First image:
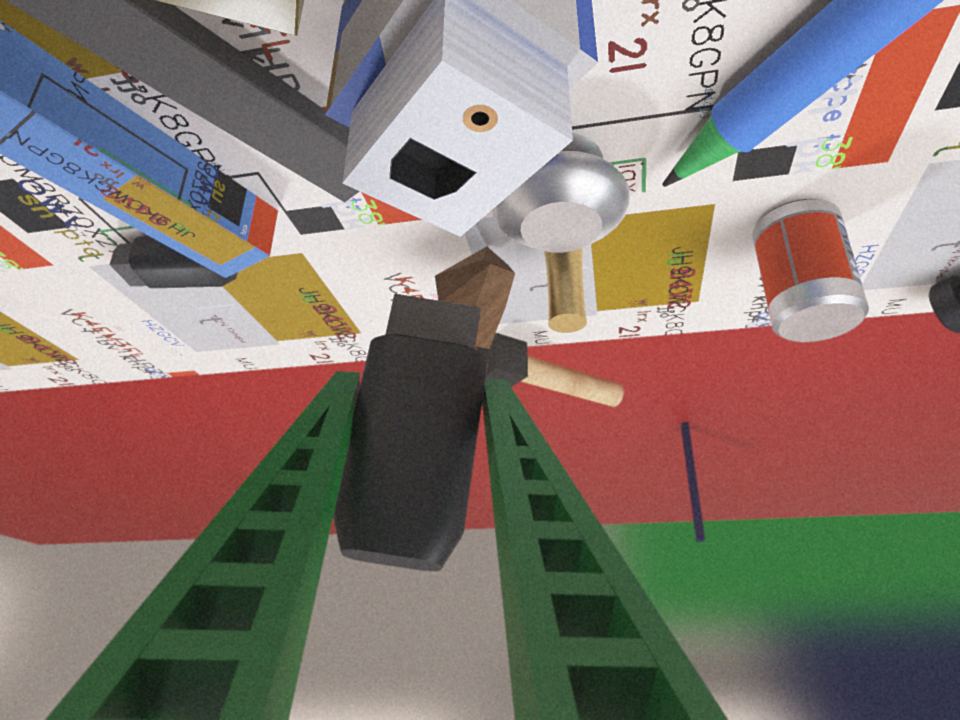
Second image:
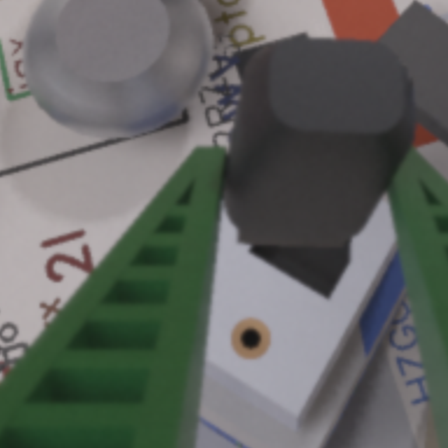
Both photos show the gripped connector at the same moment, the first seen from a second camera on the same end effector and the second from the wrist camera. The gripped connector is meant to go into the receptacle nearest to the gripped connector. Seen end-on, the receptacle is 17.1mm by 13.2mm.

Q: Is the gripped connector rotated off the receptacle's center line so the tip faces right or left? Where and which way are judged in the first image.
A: Right
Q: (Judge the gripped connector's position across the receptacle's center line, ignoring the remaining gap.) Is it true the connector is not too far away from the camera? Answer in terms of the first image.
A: Yes
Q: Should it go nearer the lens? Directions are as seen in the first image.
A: No
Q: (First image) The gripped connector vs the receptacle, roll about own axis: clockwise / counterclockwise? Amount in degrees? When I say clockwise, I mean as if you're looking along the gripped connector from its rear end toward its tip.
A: Counterclockwise, 31 deg
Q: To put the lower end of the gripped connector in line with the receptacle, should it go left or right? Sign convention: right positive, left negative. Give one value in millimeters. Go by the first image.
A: -3.4
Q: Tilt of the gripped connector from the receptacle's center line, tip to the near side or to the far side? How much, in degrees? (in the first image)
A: Near side, 2 deg
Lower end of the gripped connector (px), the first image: [436, 315]
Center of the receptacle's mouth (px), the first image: [427, 173]
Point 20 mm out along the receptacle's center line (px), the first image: [423, 244]
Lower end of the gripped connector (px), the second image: [289, 207]
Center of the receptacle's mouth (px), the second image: [306, 244]
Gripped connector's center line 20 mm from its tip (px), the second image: [307, 161]
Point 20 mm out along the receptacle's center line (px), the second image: [308, 213]
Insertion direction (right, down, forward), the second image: [0.00, 0.48, 0.88]
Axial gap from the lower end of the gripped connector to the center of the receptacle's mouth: 40.7 mm
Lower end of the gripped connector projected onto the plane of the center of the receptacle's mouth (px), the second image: [288, 271]
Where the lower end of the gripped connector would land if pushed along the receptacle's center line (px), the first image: [443, 158]
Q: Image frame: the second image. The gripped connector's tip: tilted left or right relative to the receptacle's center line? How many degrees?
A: Left, 7 deg
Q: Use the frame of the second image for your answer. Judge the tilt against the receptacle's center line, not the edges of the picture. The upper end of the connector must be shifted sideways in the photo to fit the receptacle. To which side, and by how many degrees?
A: Left, 7°
